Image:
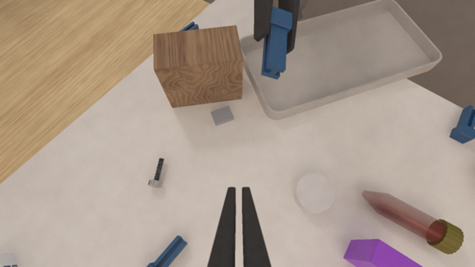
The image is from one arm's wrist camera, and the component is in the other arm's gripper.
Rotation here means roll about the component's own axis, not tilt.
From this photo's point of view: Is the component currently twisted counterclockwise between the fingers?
Yes
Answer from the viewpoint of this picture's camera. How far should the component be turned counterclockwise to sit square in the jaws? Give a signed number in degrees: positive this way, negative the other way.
-19.3
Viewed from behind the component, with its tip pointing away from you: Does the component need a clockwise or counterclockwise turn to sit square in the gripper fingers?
Counterclockwise
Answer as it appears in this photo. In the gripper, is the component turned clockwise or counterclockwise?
Counterclockwise
